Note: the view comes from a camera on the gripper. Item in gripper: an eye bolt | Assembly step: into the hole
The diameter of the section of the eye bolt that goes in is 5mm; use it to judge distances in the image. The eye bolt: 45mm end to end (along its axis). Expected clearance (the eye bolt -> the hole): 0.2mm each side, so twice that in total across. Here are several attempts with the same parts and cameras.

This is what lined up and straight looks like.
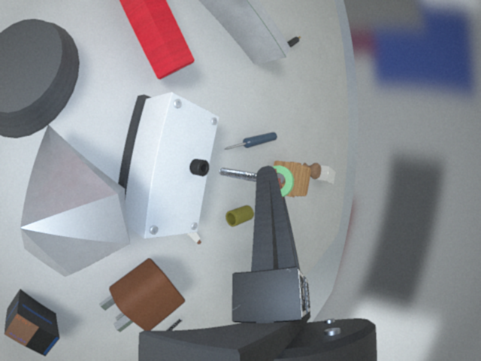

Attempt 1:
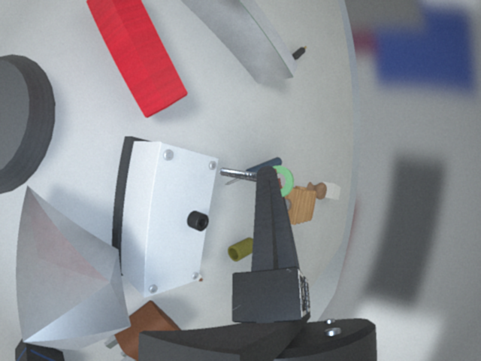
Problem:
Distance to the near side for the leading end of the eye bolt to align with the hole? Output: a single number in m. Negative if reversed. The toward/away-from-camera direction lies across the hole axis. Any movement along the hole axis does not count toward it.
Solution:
0.0029
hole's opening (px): [203, 222]
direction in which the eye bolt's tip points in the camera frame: [-0.83, -0.16, 0.54]

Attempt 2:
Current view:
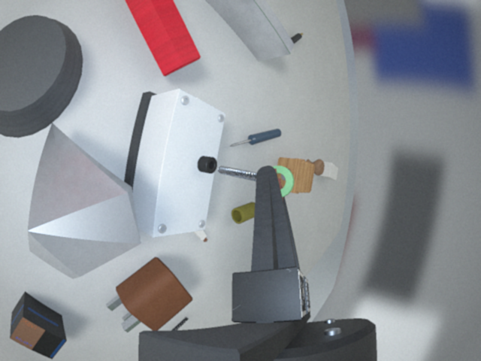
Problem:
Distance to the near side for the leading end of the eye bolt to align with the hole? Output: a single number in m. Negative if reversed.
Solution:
-0.0041
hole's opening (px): [212, 165]
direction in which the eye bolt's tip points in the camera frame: [-0.85, -0.19, 0.49]

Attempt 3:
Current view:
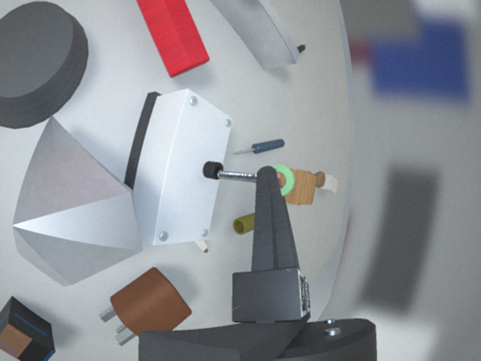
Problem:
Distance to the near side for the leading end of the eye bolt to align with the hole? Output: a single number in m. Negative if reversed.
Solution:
-0.0012
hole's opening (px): [218, 171]
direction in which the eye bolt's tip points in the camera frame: [-0.86, -0.10, 0.51]

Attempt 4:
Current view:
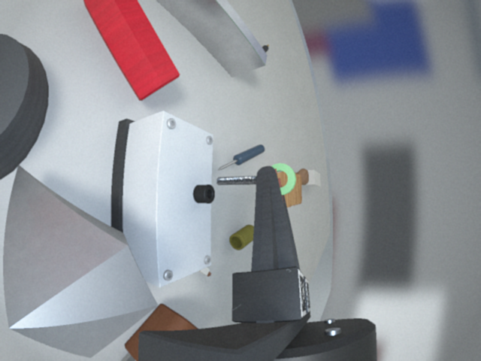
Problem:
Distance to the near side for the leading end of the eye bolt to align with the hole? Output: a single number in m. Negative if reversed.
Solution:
0.0053
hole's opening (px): [210, 194]
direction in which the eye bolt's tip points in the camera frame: [-0.90, 0.03, 0.43]

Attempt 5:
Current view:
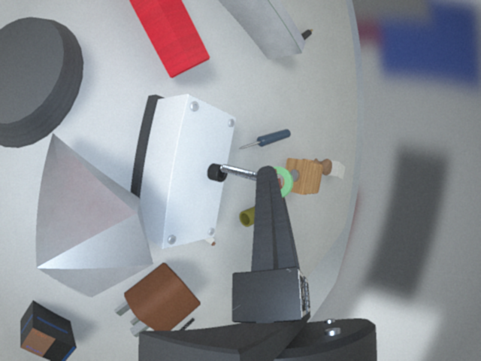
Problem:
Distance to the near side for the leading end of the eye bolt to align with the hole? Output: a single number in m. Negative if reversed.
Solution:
-0.0021
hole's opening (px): [222, 173]
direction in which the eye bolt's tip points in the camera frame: [-0.79, -0.24, 0.56]
